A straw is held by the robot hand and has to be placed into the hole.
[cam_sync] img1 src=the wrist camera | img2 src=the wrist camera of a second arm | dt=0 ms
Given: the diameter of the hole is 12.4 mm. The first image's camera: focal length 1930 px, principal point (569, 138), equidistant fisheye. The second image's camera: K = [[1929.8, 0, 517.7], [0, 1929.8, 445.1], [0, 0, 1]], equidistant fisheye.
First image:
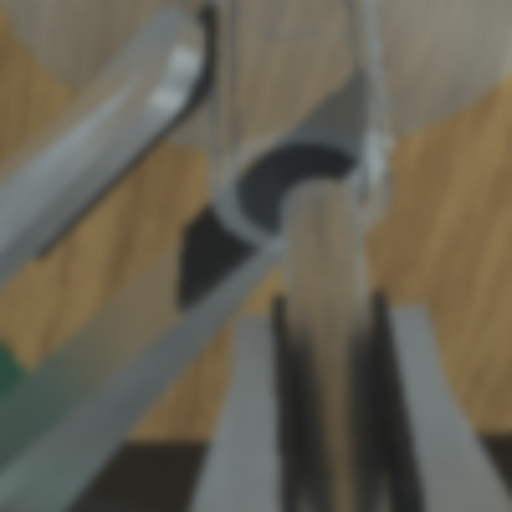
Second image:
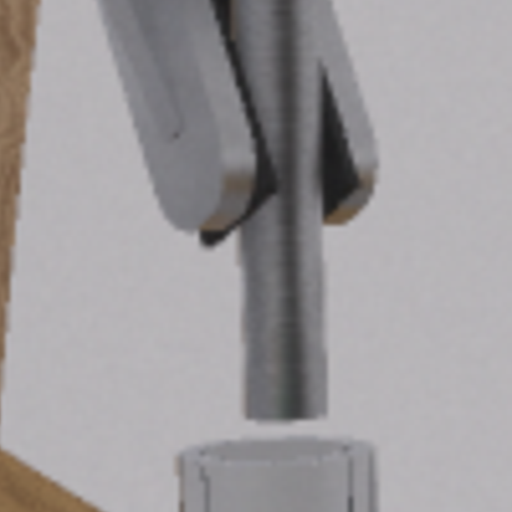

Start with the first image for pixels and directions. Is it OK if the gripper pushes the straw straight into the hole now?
Yes. It's lined up and straight, so guide it straight in.
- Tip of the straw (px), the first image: (320, 206)
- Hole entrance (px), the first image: (301, 191)
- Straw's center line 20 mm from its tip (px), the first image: (333, 381)
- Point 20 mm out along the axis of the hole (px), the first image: (313, 362)
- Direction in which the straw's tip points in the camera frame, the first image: [-0.14, -0.70, 0.70]
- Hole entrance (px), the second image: (276, 449)
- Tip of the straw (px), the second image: (286, 416)
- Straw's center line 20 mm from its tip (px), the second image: (279, 177)
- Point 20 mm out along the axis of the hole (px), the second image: (268, 209)
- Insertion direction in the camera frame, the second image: [0.02, 0.99, 0.14]
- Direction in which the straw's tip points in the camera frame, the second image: [0.02, 0.99, 0.14]
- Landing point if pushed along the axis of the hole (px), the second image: (287, 447)
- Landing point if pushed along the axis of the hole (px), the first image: (319, 185)
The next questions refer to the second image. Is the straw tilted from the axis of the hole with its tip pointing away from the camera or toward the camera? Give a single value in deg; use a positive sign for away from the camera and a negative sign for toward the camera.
0
